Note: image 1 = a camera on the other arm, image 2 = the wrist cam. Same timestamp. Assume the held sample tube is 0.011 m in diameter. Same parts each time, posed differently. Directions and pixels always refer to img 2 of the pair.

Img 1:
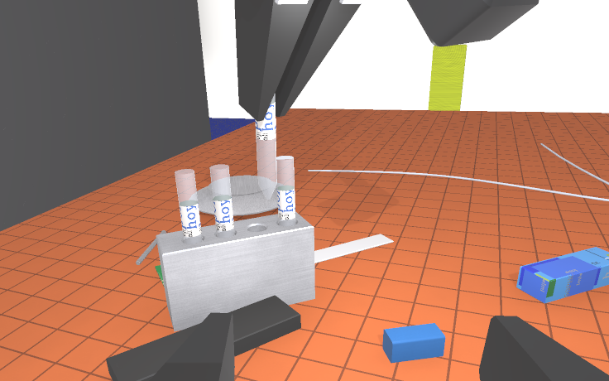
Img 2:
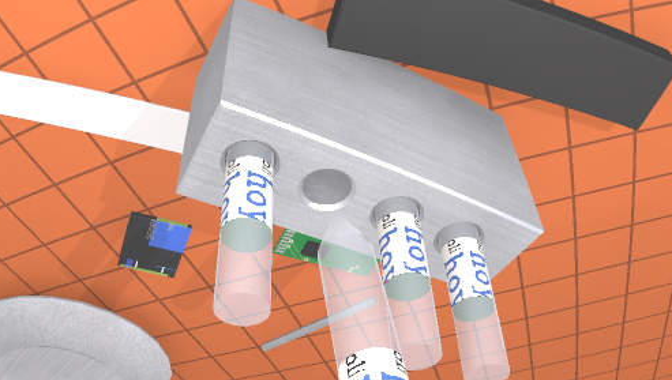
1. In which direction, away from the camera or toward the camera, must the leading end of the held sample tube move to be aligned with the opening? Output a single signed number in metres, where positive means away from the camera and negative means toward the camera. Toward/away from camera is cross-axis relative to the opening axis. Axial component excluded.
0.012

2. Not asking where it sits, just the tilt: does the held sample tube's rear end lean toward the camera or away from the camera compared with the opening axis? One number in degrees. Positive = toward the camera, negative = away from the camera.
6.6

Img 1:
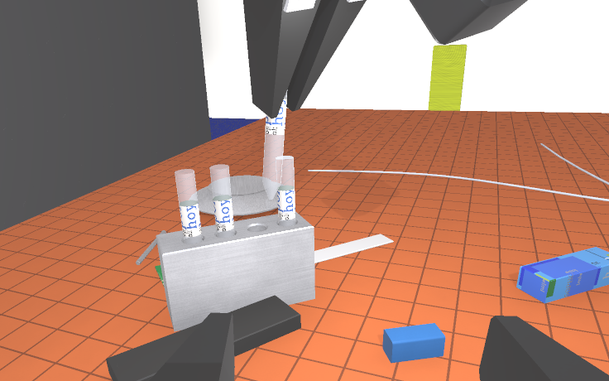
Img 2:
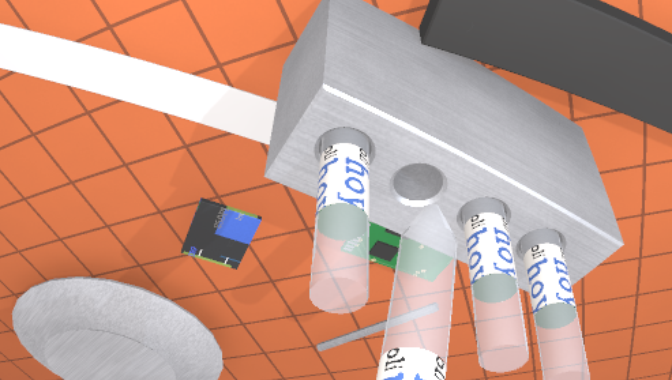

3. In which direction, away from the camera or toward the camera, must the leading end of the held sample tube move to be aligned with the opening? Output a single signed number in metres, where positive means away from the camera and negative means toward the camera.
0.013

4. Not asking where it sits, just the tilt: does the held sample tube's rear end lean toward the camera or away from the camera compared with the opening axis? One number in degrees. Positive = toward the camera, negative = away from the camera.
2.5

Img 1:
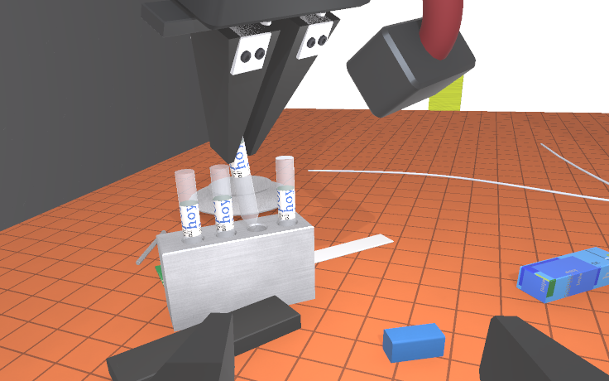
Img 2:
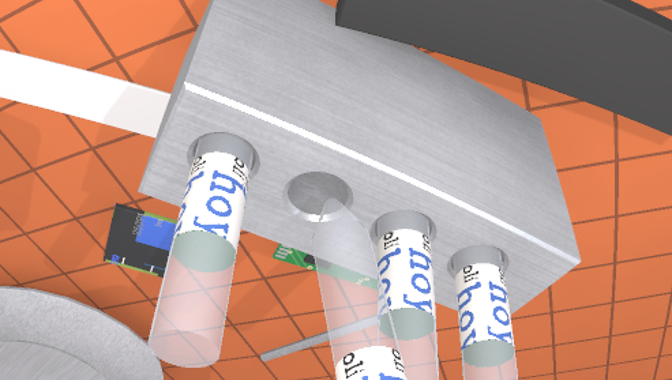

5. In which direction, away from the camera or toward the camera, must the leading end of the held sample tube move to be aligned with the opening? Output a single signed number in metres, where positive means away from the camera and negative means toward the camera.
-0.001

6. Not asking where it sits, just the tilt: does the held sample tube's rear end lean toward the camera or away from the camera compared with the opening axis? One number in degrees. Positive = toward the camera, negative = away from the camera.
2.4

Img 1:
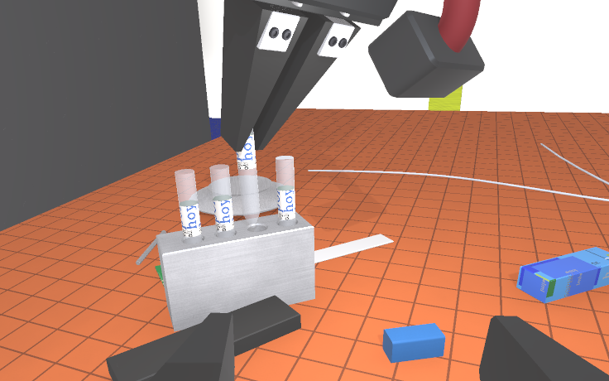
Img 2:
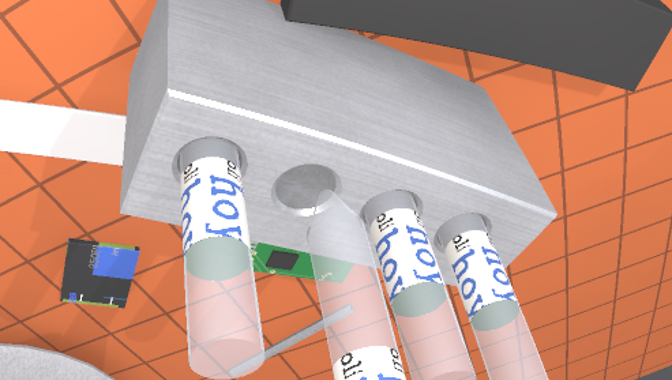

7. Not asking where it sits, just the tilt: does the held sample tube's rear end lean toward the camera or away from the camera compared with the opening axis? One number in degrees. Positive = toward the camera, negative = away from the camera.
-1.8

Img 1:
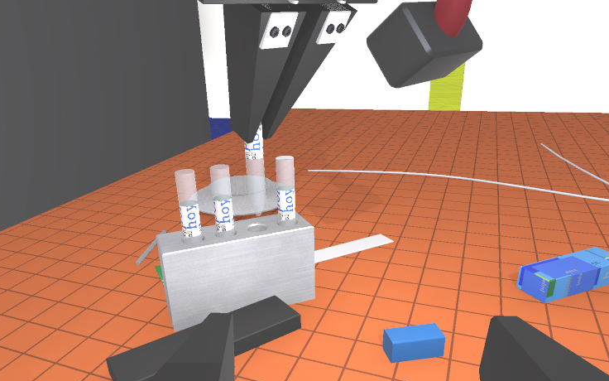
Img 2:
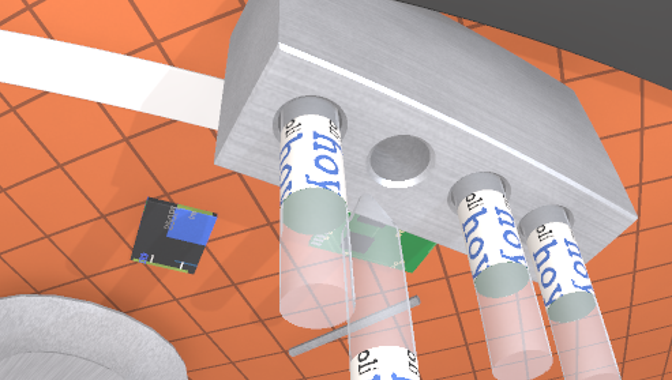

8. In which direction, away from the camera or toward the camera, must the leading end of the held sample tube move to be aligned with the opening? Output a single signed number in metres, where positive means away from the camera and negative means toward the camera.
-0.004

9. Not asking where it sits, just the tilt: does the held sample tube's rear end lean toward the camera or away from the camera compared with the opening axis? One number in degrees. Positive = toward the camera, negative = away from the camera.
0.0
